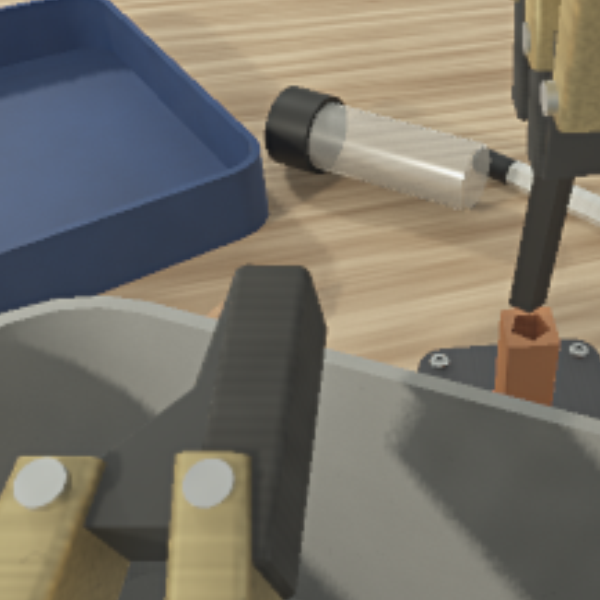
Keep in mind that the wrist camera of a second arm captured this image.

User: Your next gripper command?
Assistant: Tilt the held peg's top 4° left and 4° away from the camera, pivoting on its tip. Move the held peg 1.4 mm right. Then slide it straight in.
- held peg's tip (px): [525, 299]
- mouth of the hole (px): [529, 326]
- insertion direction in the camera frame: [-0.06, 0.78, 0.63]
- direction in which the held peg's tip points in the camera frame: [-0.13, 0.72, 0.68]
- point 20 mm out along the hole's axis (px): [537, 253]
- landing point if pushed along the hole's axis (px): [523, 326]
